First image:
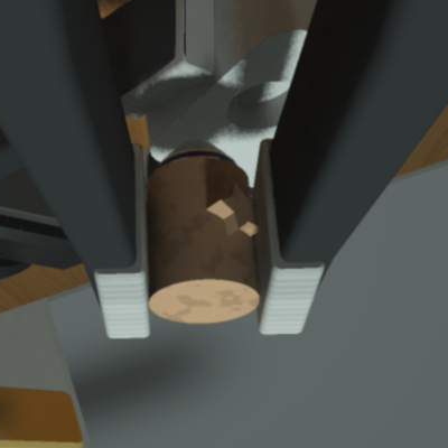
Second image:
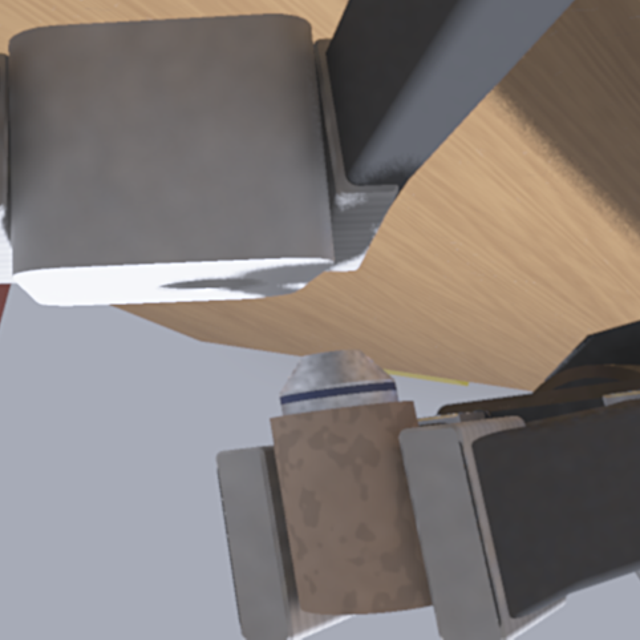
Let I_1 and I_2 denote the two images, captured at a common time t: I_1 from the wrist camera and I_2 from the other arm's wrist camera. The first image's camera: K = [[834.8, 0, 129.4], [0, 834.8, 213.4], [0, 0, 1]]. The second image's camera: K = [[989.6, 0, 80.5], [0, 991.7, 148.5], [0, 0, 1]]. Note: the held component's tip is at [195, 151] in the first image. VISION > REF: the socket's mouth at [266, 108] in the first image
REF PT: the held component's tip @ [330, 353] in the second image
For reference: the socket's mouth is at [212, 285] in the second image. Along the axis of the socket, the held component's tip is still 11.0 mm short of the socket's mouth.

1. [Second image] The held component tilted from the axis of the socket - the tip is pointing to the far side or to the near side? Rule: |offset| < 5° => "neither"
neither
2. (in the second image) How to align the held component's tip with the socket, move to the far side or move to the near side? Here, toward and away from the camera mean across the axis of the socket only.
Far side
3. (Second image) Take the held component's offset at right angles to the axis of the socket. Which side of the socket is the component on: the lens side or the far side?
the lens side
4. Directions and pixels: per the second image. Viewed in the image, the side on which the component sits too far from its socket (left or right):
Right
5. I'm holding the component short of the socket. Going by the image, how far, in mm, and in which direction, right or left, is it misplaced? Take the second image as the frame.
16.2 mm, right
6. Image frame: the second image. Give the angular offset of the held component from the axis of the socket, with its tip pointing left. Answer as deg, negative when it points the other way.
5
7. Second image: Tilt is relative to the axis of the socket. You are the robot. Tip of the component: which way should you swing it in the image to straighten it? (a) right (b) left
a
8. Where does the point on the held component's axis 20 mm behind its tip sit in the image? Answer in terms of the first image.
[200, 242]
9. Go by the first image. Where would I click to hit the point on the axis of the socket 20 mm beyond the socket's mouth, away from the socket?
[285, 190]
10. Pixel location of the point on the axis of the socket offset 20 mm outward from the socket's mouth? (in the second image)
[221, 422]
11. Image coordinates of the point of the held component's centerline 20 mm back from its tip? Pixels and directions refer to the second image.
[357, 503]
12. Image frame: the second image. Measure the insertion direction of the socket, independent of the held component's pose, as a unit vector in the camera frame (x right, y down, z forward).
[-0.03, -0.97, 0.25]
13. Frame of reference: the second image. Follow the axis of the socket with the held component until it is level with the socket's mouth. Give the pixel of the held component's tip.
[322, 276]
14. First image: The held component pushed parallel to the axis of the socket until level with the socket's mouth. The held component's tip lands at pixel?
[187, 107]
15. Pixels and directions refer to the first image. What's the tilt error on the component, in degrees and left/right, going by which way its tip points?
6° right
